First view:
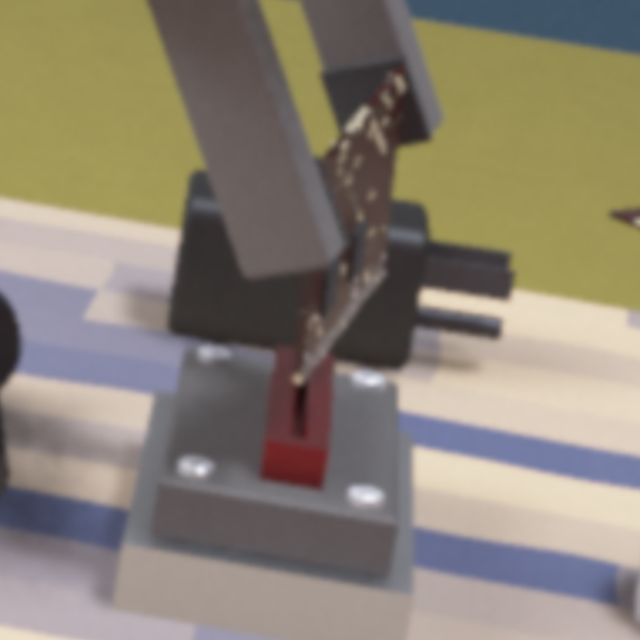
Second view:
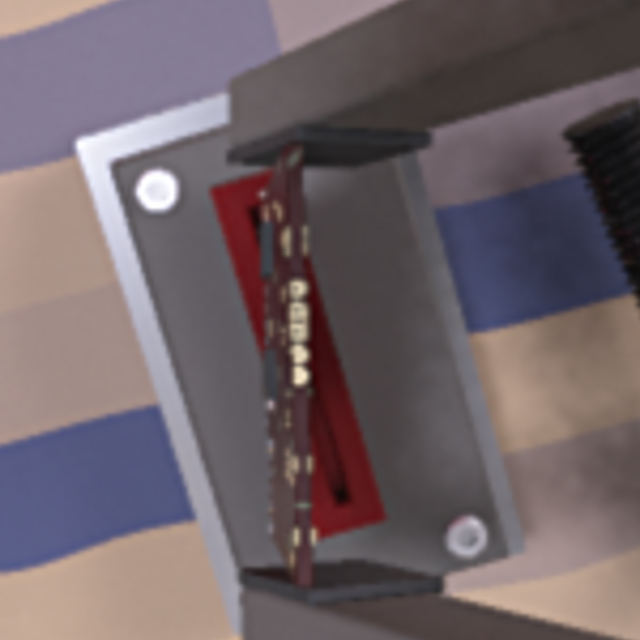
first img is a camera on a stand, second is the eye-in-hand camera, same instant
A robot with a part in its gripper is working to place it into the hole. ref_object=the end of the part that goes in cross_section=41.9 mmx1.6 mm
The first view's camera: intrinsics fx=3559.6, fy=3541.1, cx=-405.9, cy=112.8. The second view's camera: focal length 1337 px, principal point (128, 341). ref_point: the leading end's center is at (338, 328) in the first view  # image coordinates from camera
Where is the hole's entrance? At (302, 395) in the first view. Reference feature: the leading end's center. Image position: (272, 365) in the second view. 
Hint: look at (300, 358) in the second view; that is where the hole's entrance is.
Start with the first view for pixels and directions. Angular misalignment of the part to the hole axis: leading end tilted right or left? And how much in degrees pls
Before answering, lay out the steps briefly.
Leading end at (338, 328)
30 mm back along its center line: (357, 166)
If it were straight, that would be at (368, 155)
The difference has a component of 9.2 px left
At about 6.33 px/mm, that's 9.2 / 6.33 = 1.5 mm
Its rear end leans asin(1.5 / 30) = 3° that way, so its leading end points right
So: 3° right

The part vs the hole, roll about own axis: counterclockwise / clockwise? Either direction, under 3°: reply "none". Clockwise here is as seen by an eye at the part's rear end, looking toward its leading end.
clockwise

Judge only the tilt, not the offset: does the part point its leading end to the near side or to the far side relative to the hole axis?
far side

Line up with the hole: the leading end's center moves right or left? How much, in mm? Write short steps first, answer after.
Leading end at (338, 328), hole at (302, 395)
Gap along the axis ≈ 13.6 mm
Pushed straight in, it lands at (325, 406)
Its miss has a component of 24.8 px right
Scale that way ≈ 6.16 px/mm
Offset = 24.8 / 6.16 = 4.0 mm
So: 4.0 mm left
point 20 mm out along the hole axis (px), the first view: (321, 283)
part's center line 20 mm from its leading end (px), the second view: (284, 365)
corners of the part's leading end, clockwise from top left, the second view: (261, 198), (274, 197), (283, 533), (270, 533)
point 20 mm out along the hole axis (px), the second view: (315, 391)
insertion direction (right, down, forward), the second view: [0.04, -0.18, 0.98]
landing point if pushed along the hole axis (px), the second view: (265, 344)
